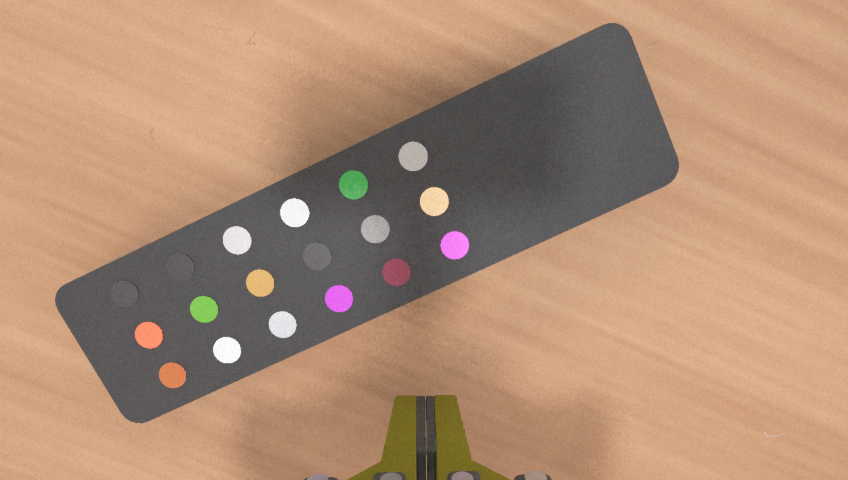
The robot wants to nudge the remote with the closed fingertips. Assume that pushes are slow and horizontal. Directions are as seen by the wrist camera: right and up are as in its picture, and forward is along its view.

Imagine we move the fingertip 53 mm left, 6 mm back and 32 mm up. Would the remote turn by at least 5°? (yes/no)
yes
